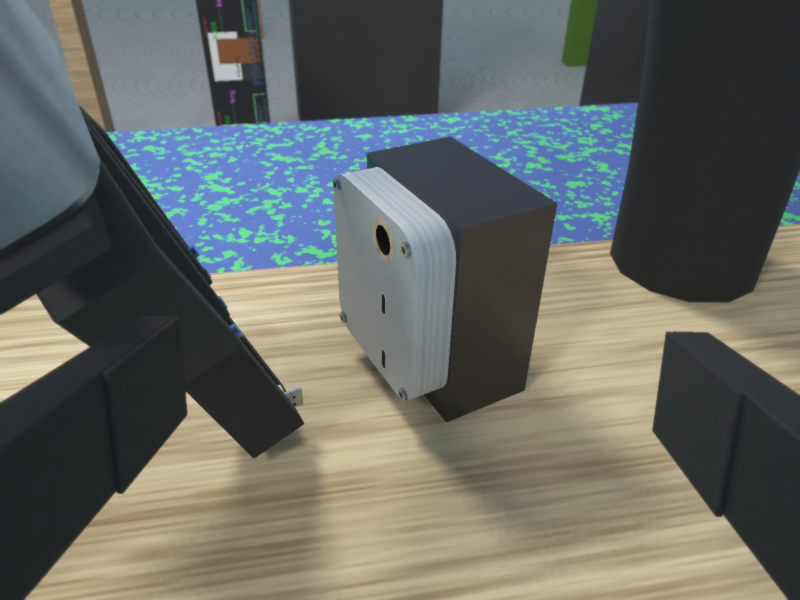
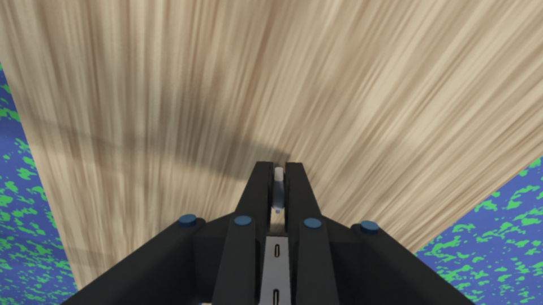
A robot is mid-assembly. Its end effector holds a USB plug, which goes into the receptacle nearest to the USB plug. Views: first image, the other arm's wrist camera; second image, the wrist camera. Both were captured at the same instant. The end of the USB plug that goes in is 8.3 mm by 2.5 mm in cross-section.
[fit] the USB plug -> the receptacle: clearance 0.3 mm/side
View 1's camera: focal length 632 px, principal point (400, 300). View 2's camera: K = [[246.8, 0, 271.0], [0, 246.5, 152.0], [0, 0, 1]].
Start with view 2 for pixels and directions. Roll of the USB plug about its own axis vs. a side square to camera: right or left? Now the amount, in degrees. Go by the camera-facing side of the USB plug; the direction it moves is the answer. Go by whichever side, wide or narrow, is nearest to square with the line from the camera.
0 degrees
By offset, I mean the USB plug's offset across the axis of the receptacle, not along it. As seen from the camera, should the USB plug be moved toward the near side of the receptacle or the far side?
near
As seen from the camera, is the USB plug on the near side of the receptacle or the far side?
far
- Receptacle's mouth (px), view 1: (383, 359)
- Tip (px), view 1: (301, 395)
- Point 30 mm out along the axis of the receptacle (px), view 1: (313, 383)
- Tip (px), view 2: (277, 208)
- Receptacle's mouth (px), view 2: (277, 250)
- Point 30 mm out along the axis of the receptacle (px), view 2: (278, 219)
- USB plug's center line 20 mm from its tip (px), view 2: (278, 181)
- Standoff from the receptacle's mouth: 35 mm
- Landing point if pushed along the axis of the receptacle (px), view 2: (276, 244)
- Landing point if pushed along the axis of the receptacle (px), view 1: (383, 367)
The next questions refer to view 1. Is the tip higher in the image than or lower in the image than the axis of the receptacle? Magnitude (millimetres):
Lower, 3 mm
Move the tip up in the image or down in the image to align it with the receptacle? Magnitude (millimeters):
Up, 3 mm
